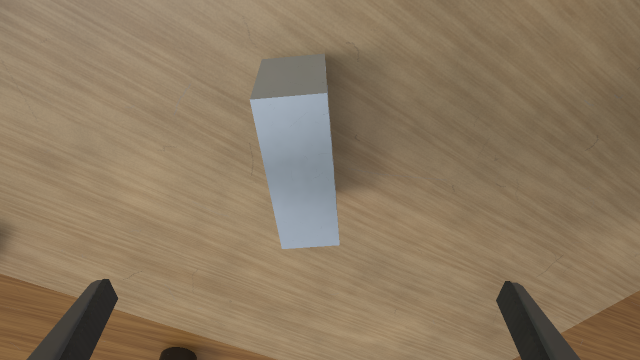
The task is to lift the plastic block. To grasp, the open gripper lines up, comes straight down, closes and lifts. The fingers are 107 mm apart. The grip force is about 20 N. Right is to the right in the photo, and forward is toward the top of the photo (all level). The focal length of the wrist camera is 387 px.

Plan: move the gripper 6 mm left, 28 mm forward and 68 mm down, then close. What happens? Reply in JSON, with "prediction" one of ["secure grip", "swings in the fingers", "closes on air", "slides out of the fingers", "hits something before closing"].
{"prediction": "secure grip"}

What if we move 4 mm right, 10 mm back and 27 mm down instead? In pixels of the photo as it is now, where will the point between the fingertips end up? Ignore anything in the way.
(322, 241)

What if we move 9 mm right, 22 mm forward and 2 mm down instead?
(343, 226)

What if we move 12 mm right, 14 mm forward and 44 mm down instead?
(344, 157)

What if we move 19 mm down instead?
(309, 239)
